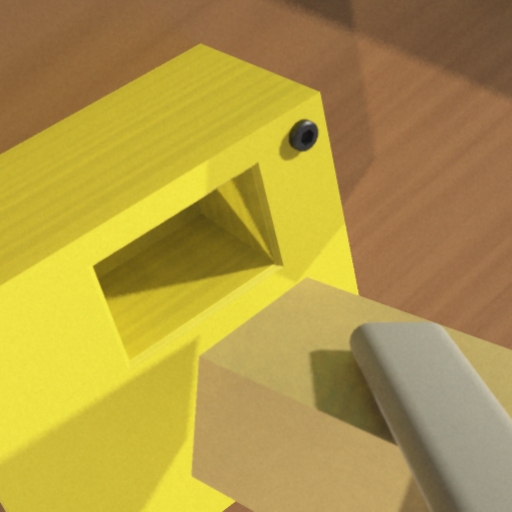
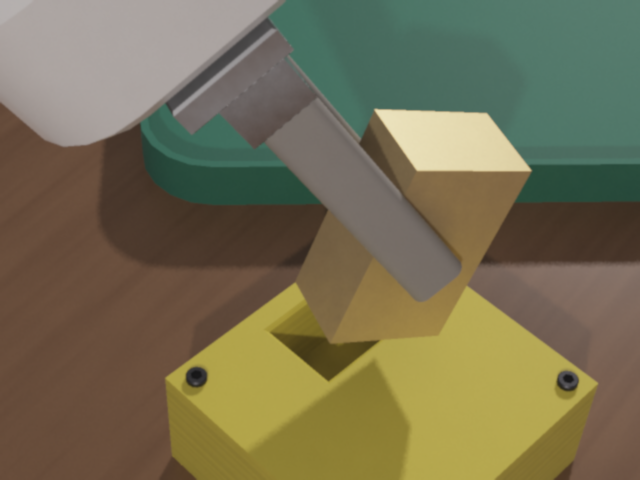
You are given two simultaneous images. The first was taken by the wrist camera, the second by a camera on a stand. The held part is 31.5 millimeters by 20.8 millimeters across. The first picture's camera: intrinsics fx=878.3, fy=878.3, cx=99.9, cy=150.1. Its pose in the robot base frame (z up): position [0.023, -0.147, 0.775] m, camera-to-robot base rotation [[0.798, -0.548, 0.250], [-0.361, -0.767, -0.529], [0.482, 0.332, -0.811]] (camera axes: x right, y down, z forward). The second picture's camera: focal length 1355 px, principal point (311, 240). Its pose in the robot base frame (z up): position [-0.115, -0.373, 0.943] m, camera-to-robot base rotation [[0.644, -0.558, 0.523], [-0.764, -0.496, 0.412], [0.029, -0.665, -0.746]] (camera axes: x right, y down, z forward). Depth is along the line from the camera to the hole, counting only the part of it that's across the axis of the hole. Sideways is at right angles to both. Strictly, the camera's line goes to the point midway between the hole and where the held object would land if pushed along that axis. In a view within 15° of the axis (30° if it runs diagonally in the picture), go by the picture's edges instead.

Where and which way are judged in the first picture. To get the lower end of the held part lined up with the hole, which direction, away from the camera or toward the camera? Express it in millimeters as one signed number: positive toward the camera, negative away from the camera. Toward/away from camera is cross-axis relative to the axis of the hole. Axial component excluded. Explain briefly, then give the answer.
The first picture: tip at (251, 371), hole at (193, 267)
The second picture: tip at (367, 308), hole at (343, 319)
Let g be the gap along the axis, d the offset away from the first picture's camera, and s the offset downward in the first picture
s ≈ 7.0 mm
In the first picture it looks 17.1 mm out along the axis: 0.71 g + 0.71 d - 0.02 s = 17.1
In the second picture it looks 5.7 mm across the axis (right is positive): 0.96 d - 0.28 s = 5.7
Solving: g = 16.3 mm, d = 8.0 mm
Answer: 8.0
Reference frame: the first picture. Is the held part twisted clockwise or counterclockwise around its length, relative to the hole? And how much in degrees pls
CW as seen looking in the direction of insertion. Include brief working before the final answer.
Across its tip, its midline runs from (247, 425) to (257, 313)
Matched to the hole, that would run from (259, 411) to (243, 326)
So it's rolled about 21° clockwise
Answer: Clockwise, 21°
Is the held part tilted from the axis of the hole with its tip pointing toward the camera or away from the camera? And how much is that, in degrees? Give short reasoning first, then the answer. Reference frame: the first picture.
If it were straight, the held part would be seen about 52° from end-on
It's seen about 67° from end-on
Its tail end leans 67 - 52 = 15° away from the camera, so its tip points toward the camera
Answer: Toward, 15°
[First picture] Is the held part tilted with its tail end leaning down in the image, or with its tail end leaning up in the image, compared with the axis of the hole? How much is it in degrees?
Up, 15°
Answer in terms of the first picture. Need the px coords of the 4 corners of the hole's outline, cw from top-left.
(95, 268), (254, 169), (278, 265), (132, 363)
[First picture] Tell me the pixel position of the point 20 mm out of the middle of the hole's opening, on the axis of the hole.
(269, 325)
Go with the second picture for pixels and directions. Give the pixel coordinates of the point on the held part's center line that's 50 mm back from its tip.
(448, 149)
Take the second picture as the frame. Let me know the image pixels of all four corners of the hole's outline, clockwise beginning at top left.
(268, 329), (356, 264), (415, 310), (328, 379)
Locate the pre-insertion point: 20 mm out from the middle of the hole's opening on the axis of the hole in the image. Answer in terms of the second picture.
(346, 269)
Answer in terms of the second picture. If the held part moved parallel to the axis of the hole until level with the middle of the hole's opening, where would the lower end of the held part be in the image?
(363, 349)
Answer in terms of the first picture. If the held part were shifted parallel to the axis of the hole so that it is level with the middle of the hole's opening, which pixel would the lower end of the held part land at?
(193, 320)
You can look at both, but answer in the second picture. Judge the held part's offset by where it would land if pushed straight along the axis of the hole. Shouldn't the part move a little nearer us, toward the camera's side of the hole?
No
